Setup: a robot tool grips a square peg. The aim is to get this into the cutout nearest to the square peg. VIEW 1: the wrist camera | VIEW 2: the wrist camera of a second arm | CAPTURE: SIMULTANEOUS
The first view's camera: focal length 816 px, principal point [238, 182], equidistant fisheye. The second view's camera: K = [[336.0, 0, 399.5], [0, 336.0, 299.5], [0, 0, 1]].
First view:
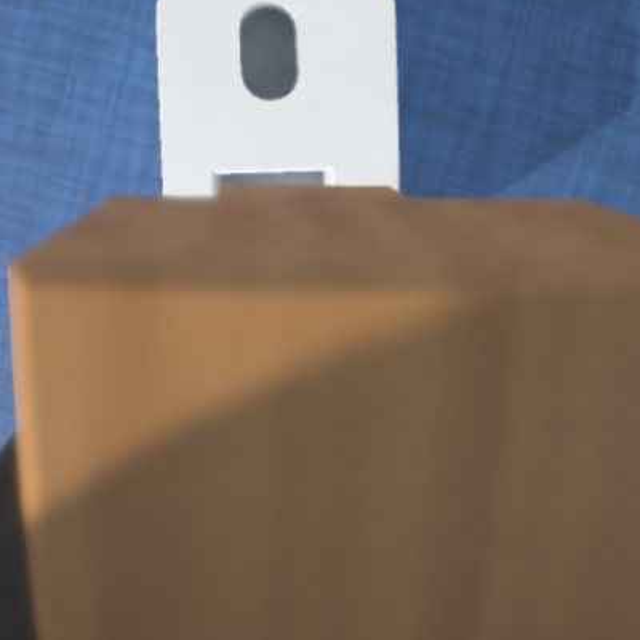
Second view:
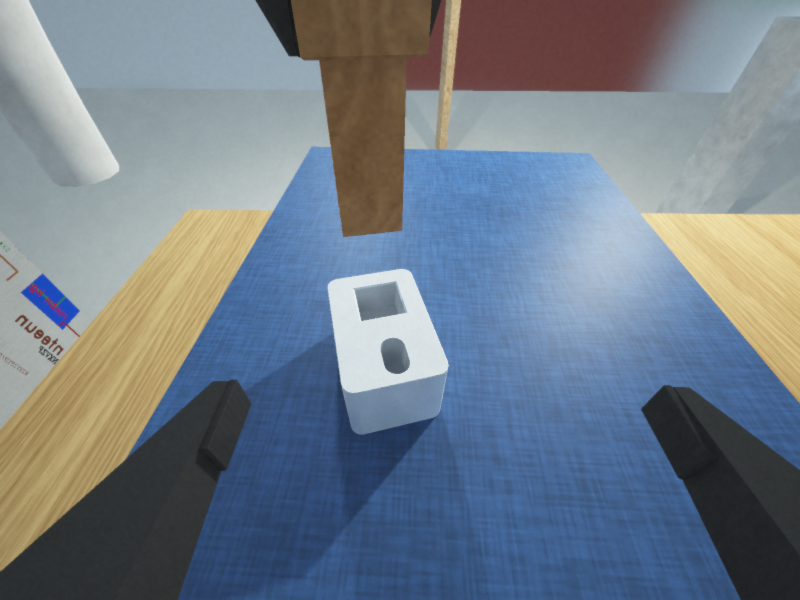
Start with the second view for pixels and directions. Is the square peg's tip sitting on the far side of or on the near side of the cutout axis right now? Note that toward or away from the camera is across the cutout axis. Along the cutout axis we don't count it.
near side
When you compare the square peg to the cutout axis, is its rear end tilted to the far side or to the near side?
near side
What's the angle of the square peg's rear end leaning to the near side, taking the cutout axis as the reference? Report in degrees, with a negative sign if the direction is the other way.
2
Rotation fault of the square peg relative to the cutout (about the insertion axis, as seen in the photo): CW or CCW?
CW
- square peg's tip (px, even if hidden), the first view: [304, 265]
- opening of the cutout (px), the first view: [274, 229]
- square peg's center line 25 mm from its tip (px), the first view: [313, 299]
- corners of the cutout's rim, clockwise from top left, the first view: [215, 174], [330, 170], [332, 282], [219, 285]
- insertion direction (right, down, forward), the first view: [0.02, -0.13, 0.99]
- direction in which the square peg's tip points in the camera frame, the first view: [0.03, -0.09, 1.00]
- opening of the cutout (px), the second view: [379, 300]
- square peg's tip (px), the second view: [369, 218]
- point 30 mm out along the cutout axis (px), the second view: [377, 265]
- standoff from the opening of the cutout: 65.6 mm
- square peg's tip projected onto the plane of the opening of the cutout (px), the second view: [375, 307]
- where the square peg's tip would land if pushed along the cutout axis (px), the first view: [288, 207]
